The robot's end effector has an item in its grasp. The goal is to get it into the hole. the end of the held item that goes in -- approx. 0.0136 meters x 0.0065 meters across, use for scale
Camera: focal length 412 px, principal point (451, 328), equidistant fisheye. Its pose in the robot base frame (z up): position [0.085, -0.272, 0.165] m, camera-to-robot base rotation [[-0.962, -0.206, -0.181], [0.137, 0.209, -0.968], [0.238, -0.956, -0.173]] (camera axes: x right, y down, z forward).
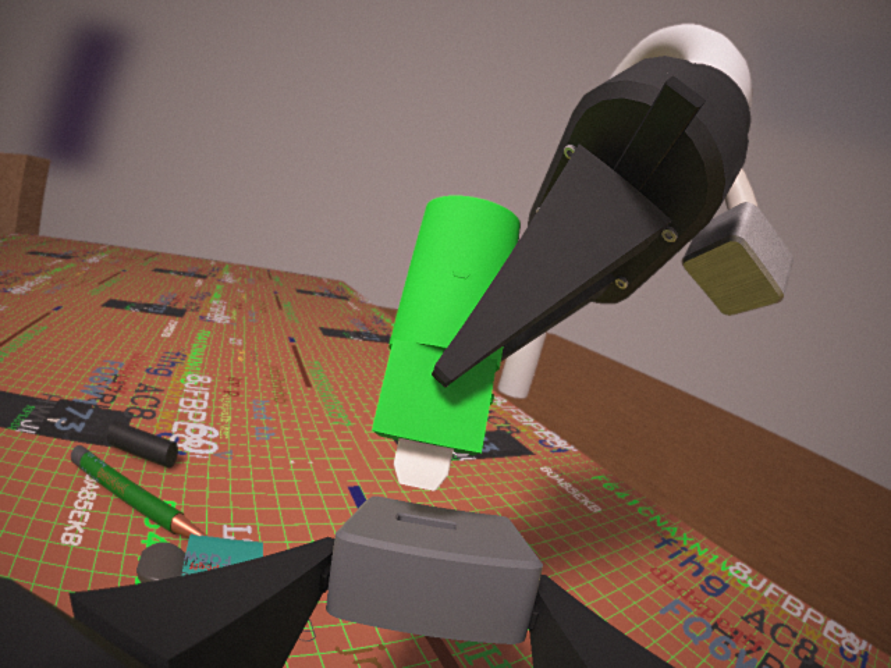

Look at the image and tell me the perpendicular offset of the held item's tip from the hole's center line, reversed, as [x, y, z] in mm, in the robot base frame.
[-3.7, 0.7, 0.3]
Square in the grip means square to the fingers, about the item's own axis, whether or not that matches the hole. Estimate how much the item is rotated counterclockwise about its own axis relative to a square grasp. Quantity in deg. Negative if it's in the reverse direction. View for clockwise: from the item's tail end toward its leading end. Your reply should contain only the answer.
-1
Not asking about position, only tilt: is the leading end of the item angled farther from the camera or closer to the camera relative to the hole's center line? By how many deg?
Closer, 7°
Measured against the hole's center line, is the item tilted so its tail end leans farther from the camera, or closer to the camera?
Farther
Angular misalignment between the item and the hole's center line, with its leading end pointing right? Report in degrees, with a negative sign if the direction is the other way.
-2
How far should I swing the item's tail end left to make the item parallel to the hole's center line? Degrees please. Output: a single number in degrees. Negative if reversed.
2
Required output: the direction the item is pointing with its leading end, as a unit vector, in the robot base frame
[0.05, 0.50, -0.86]
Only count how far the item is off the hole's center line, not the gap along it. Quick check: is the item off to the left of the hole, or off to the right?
It's off to the left.
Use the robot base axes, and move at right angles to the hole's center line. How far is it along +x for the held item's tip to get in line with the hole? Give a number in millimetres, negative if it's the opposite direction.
-4
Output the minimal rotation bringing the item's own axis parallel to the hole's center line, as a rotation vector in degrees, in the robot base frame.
[-7, 3, 1]
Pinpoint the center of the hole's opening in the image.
(427, 521)
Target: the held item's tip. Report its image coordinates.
(417, 486)
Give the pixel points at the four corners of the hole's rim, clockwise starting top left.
(399, 512), (455, 522), (457, 529), (396, 519)
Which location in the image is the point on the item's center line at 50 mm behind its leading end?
(455, 303)
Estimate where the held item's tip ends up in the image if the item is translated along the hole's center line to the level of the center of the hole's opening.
(412, 518)
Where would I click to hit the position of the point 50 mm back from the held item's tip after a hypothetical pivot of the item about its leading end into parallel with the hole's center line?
(450, 294)
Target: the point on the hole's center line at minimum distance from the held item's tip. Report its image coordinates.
(432, 489)
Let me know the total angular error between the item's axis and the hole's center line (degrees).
8°
